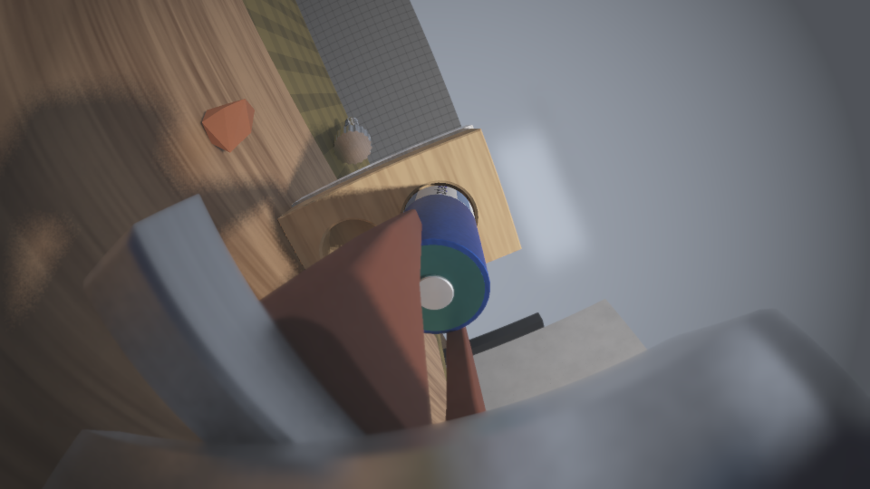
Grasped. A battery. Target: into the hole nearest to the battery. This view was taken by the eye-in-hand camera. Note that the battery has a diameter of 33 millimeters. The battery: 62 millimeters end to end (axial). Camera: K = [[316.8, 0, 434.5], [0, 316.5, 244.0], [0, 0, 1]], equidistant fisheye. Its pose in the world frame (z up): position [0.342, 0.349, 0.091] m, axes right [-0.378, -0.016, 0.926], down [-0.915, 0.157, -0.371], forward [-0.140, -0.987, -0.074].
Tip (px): (438, 219)
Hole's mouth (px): (439, 219)
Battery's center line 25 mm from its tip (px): (437, 241)
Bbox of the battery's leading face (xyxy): [403, 185, 474, 252]
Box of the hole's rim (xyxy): [402, 183, 475, 253]
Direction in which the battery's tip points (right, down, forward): [0.03, -0.41, 0.91]
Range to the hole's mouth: 15.0 cm
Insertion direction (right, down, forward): [-0.07, -0.36, 0.93]
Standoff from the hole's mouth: 3.0 mm
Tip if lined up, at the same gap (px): (440, 221)
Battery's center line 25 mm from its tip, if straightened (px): (443, 238)
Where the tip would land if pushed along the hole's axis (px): (438, 218)

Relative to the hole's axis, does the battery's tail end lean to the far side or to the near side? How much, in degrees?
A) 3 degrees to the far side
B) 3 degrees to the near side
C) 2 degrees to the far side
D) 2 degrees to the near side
C

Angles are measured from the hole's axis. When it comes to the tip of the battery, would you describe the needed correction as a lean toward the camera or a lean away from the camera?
Away

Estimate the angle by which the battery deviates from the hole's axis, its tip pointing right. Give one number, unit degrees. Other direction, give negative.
7

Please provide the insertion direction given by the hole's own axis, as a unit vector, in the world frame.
[0.22, -0.97, 0.00]

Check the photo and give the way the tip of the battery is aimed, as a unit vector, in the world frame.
[0.24, -0.97, 0.12]

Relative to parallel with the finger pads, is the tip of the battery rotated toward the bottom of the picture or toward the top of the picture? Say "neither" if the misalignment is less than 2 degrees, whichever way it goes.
neither

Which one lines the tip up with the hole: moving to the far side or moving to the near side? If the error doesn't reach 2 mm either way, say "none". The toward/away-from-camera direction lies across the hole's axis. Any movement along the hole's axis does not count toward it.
none

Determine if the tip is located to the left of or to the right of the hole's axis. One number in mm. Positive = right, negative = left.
-0.5
